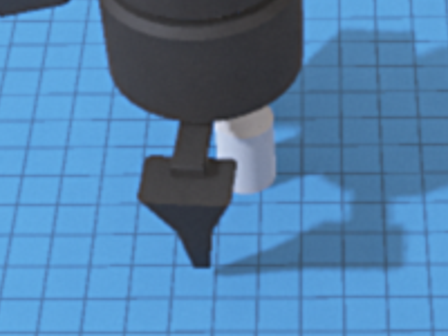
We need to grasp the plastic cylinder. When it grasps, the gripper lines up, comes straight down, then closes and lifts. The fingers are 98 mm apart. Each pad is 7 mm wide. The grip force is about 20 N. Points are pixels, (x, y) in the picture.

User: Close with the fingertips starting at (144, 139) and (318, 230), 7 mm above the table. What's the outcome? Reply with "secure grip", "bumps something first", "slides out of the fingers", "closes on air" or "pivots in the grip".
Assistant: slides out of the fingers
